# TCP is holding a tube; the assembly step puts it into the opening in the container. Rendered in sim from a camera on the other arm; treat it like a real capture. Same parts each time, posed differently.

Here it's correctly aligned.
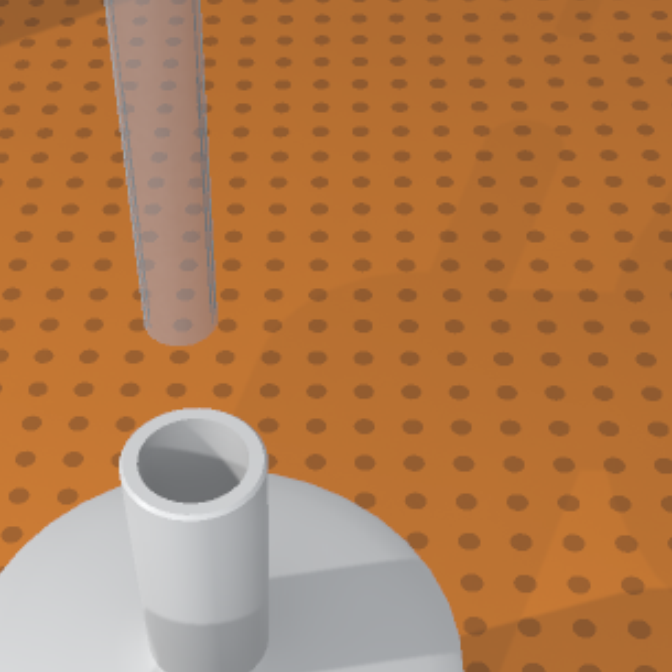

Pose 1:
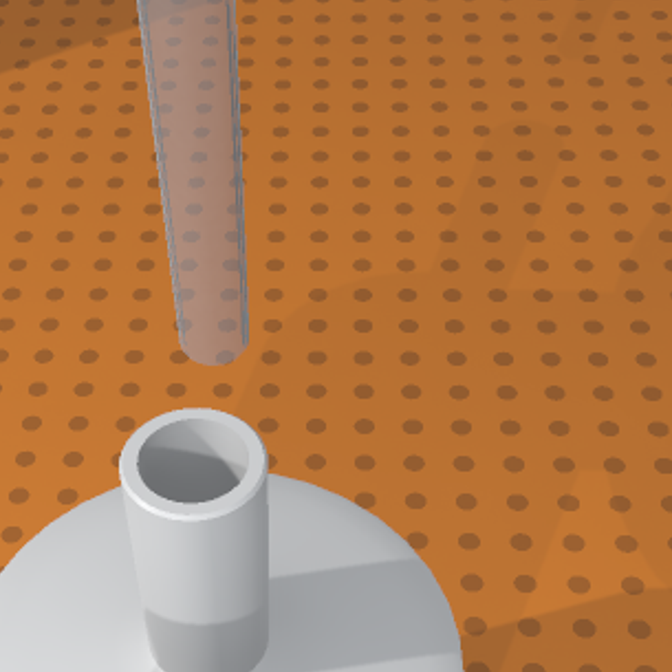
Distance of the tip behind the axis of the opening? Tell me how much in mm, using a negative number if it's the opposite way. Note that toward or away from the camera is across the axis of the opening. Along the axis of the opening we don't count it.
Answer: 2.2

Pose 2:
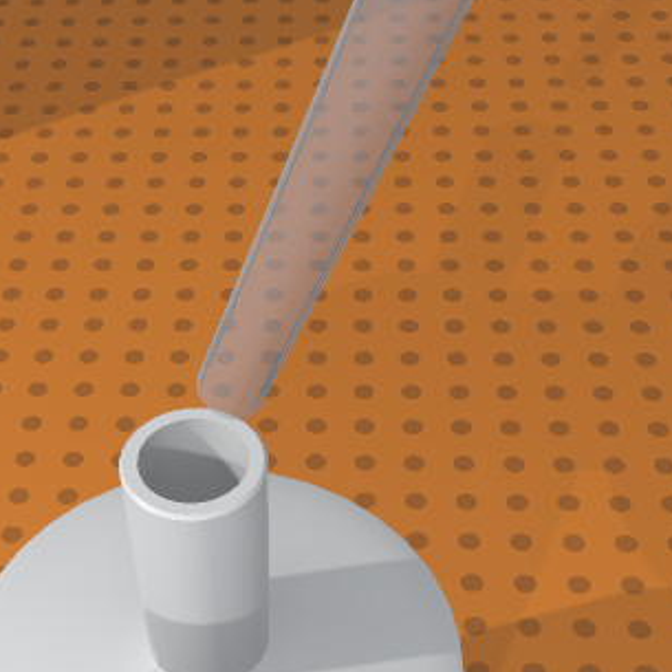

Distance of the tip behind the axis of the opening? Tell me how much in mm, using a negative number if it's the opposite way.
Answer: -1.3

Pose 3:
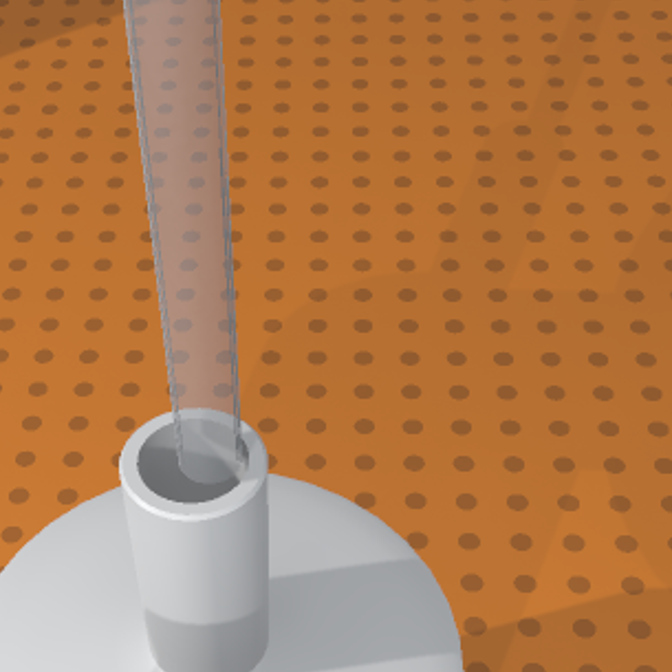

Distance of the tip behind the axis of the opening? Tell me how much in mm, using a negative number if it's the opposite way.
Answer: -0.7

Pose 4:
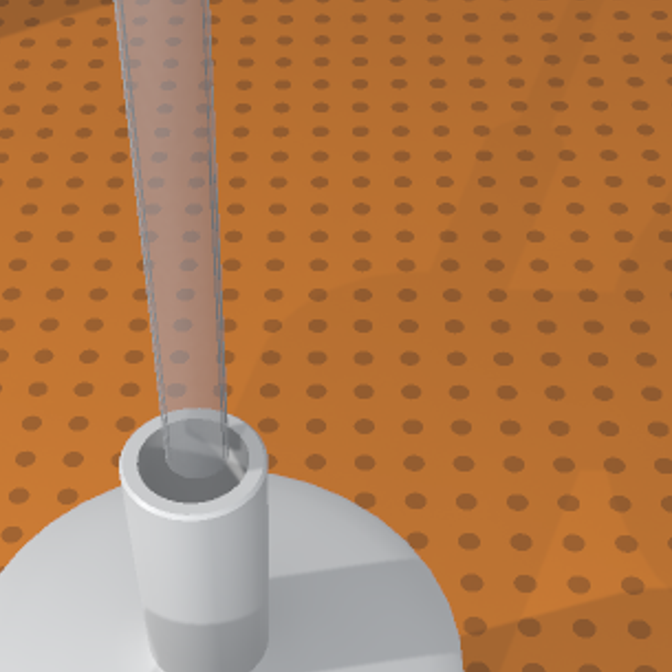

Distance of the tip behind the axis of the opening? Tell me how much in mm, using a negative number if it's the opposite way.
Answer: 0.4

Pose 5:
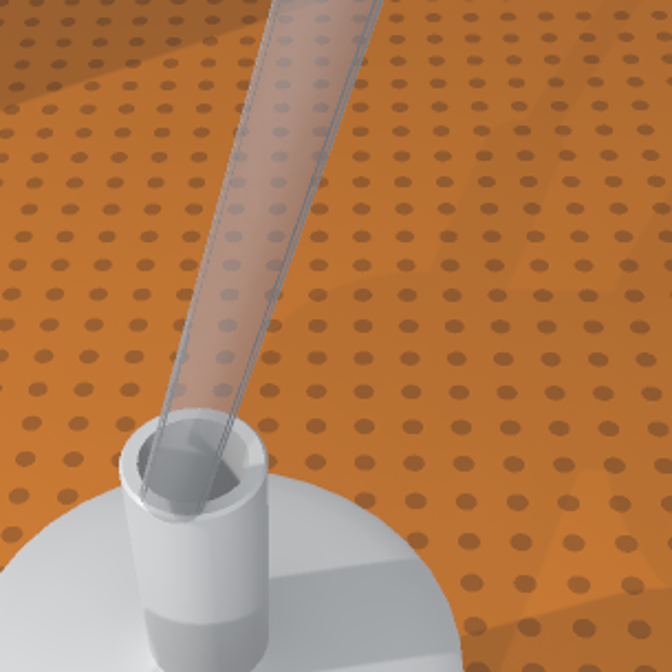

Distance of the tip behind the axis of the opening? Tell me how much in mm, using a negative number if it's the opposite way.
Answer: -5.5
